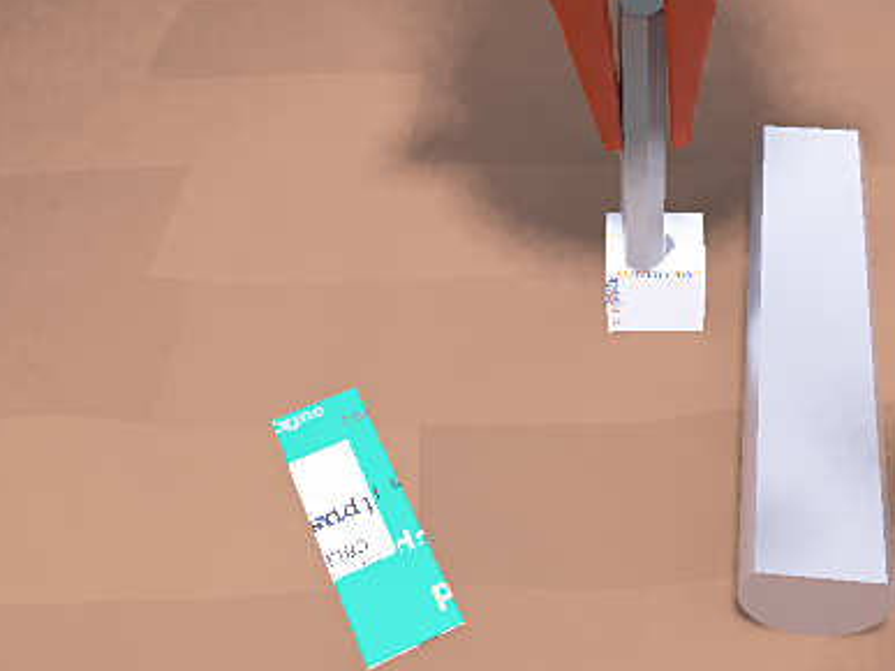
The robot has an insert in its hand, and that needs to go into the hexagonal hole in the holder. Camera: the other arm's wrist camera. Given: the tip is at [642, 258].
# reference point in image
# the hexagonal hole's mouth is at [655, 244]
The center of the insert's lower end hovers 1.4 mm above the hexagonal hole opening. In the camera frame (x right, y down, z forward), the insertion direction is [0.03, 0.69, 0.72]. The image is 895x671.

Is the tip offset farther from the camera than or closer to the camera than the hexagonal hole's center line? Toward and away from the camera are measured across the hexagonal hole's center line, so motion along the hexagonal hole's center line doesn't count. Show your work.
Tip at [642, 258], hexagonal hole at [655, 244]
Gap along the axis ≈ 1.4 mm
Pushed straight in, it lands at [642, 262]
Its miss has a component of 18.6 px closer to the camera
Scale that way ≈ 3.38 px/mm
Offset = 18.6 / 3.38 = 5.5 mm
Answer: Closer
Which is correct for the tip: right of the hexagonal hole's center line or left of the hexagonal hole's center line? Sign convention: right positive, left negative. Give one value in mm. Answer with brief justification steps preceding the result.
Tip at [642, 258], hexagonal hole at [655, 244]
Gap along the axis ≈ 1.4 mm
Pushed straight in, it lands at [642, 262]
Its miss has a component of 12.4 px left
Scale that way ≈ 4.72 px/mm
Offset = 12.4 / 4.72 = 2.6 mm
Answer: -2.6
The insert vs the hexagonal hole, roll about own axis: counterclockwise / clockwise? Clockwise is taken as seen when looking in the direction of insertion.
Clockwise
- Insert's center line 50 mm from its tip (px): [642, 63]
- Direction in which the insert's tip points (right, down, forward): [0.03, 0.69, 0.72]
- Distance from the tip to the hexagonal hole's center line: 6.1 mm
